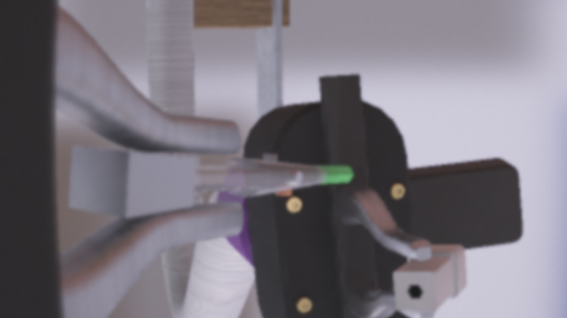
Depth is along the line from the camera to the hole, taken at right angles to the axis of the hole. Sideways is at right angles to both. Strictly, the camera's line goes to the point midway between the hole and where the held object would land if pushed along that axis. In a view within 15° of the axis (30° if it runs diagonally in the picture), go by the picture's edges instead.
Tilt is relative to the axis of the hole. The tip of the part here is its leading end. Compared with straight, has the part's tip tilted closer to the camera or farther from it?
Farther from the camera.

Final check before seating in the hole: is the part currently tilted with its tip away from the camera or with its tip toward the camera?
It is tilted with its tip 6° away from the camera.

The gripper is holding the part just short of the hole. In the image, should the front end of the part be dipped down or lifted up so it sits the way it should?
up

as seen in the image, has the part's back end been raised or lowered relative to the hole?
it's been raised.

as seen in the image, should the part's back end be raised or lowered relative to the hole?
it should be lowered.

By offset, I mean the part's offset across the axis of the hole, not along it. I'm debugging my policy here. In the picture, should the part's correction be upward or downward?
Downward

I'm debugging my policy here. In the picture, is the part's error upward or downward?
Upward

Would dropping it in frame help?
Yes
